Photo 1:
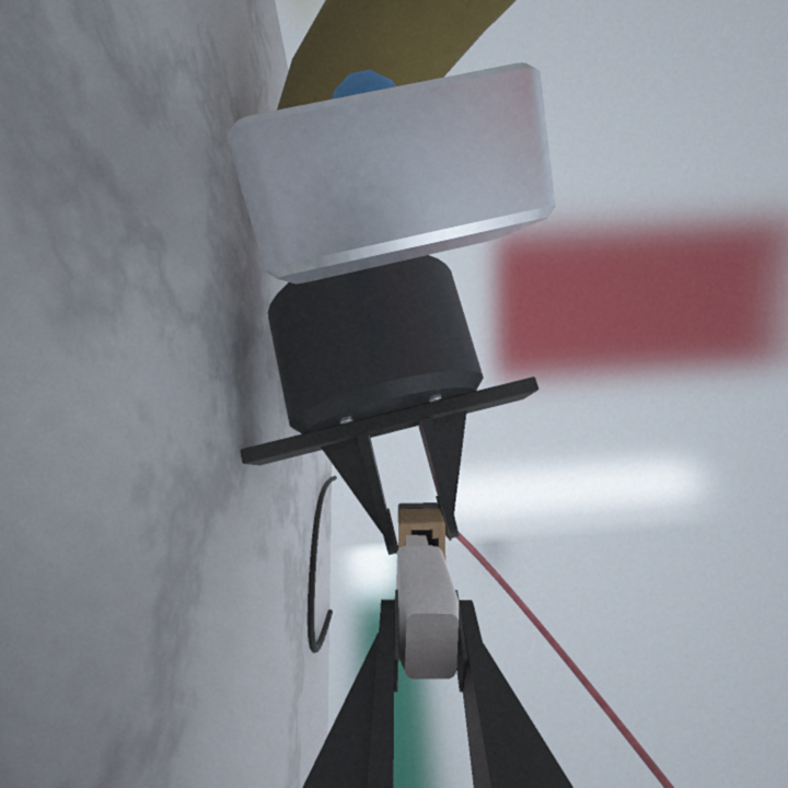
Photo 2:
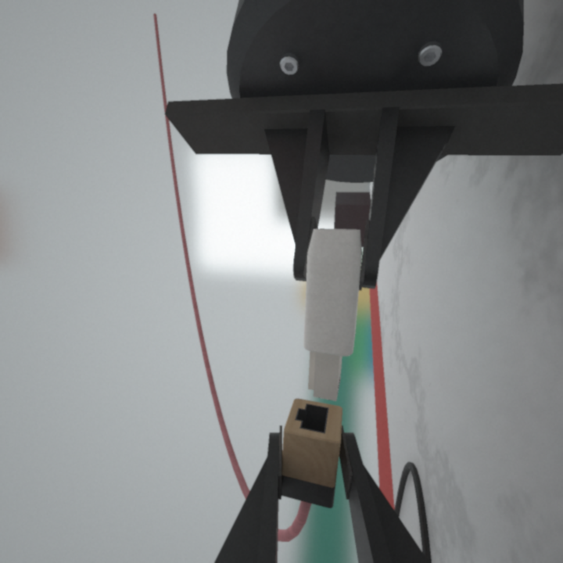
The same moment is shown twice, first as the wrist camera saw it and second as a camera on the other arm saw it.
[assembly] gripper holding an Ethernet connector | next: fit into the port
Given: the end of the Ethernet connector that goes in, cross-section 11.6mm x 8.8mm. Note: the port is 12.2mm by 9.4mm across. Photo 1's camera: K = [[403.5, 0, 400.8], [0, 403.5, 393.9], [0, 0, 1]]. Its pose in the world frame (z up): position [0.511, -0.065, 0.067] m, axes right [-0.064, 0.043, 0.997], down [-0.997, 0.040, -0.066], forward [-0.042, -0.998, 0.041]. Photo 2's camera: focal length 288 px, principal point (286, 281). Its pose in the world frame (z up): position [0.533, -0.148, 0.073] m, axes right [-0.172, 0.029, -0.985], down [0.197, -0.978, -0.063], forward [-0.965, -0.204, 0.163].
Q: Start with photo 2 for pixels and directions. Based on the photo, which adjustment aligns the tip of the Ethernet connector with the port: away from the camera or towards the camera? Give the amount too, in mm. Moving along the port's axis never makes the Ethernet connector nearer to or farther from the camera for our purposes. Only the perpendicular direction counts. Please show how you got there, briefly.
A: Photo 2: tip at (327, 388), port at (315, 417)
Photo 1: tip at (415, 552), port at (422, 546)
Let g be the gap along the axis, d the offset away from photo 2's camera, and s the offset to the right in photo 2
s ≈ 3.0 mm
In photo 2 it looks 8.4 mm out along the axis: 0.8 g + 0.6 d - 0.01 s = 8.4
In photo 1 it looks 1.3 mm out along the axis: 0.4 g + 0.91 d - 0.08 s = 1.3
Solving: g = 13.8 mm, d = -4.4 mm
So: away, 4.4 mm
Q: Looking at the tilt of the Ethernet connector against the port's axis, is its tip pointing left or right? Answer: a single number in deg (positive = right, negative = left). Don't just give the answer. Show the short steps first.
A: Tip at (327, 388)
30 mm back along its center line: (333, 292)
If it were straight, that would be at (336, 292)
The difference has a component of 2.9 px left
At about 3.61 px/mm, that's 2.9 / 3.61 = 0.8 mm
Its back end leans asin(0.8 / 30) = 2° that way, so its tip points right
So: +2
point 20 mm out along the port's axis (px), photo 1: (426, 573)
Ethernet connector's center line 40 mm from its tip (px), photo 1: (428, 625)
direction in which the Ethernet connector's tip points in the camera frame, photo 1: [-0.04, -0.04, 1.00]
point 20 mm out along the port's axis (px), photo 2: (320, 361)
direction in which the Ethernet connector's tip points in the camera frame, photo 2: [-0.03, 0.98, 0.21]
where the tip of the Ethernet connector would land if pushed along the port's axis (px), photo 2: (323, 428)
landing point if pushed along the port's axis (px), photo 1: (413, 536)
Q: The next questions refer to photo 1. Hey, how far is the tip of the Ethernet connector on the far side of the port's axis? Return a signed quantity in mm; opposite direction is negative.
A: -4.5
